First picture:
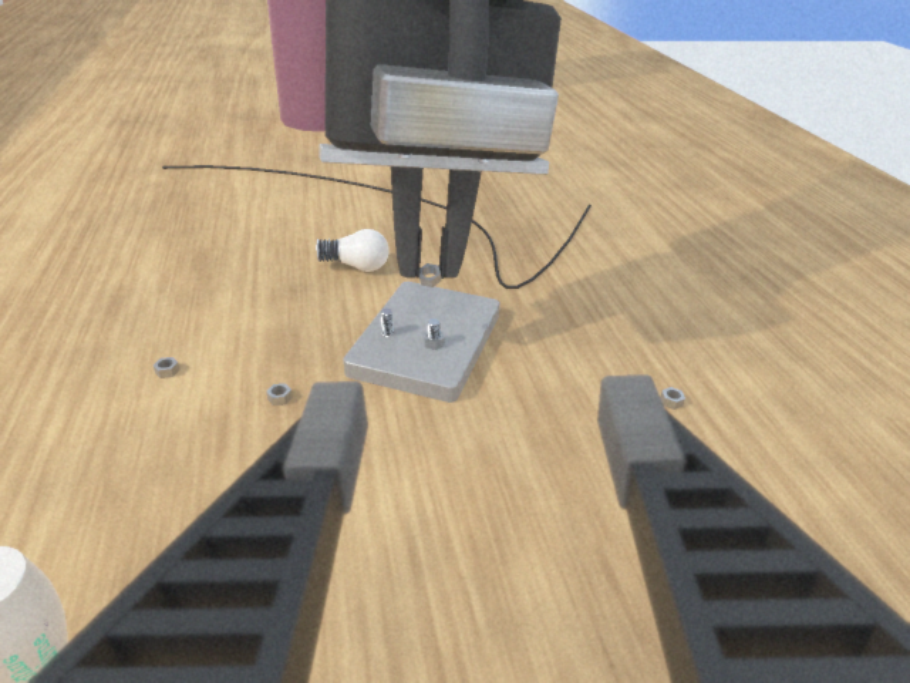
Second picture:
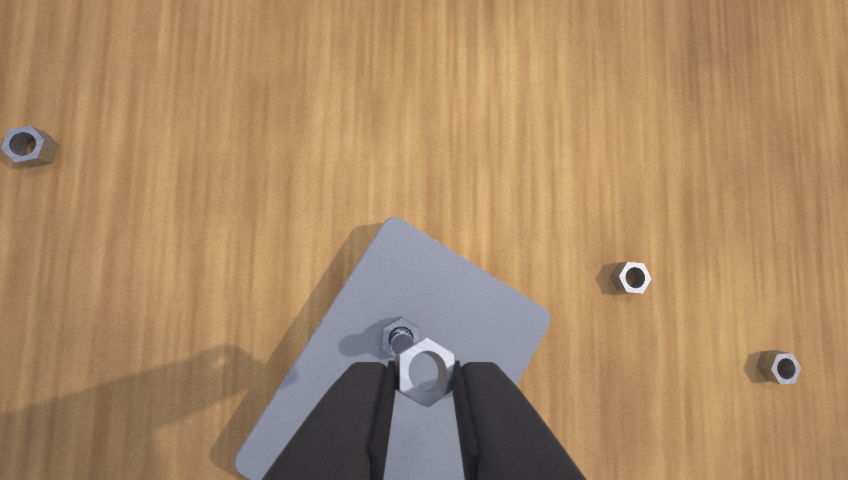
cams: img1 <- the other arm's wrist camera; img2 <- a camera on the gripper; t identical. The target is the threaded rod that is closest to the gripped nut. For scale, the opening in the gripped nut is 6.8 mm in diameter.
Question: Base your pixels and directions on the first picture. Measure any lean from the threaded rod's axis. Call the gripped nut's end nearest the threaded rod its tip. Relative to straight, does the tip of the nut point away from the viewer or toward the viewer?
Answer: away

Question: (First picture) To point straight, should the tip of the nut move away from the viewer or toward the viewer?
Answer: toward

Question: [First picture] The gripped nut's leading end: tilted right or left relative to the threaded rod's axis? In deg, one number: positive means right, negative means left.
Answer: 6

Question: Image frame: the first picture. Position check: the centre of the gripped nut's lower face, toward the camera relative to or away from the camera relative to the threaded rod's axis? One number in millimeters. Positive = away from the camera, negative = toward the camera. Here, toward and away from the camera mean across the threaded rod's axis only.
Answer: 0
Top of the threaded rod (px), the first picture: x=434, y=321
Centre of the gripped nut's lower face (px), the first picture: x=430, y=279
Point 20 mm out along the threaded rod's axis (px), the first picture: x=434, y=286
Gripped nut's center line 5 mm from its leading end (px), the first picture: x=429, y=271
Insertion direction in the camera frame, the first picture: [-0.05, 0.81, 0.59]
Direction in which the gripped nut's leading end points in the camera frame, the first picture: [0.06, 0.59, 0.80]
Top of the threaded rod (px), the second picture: x=402, y=345
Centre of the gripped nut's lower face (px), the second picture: x=420, y=371
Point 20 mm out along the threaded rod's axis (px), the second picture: x=407, y=366
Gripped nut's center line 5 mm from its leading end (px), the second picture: x=427, y=371
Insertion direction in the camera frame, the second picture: [-0.10, 0.08, 0.99]
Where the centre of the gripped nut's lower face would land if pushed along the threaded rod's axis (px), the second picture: x=411, y=345
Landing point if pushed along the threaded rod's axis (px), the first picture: x=429, y=322
